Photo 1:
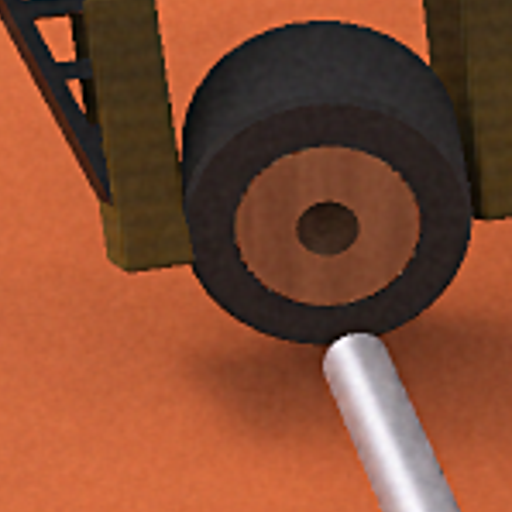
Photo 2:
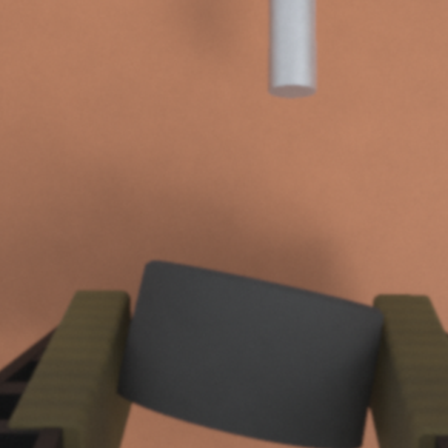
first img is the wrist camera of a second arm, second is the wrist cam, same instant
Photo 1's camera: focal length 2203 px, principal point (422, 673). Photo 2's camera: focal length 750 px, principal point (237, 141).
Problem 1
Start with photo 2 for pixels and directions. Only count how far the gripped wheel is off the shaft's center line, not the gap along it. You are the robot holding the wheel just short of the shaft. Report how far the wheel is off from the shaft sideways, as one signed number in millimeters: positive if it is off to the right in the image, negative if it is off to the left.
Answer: -4.1 mm
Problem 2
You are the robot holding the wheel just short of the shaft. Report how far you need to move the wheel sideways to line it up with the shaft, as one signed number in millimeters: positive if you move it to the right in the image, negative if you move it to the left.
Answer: +4.1 mm
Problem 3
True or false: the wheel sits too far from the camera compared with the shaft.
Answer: True
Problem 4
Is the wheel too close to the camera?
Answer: No.
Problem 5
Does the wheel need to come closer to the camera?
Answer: Yes.
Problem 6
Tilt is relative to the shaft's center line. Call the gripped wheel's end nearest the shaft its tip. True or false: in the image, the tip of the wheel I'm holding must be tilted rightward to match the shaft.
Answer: False
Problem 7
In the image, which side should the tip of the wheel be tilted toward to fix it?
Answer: Left
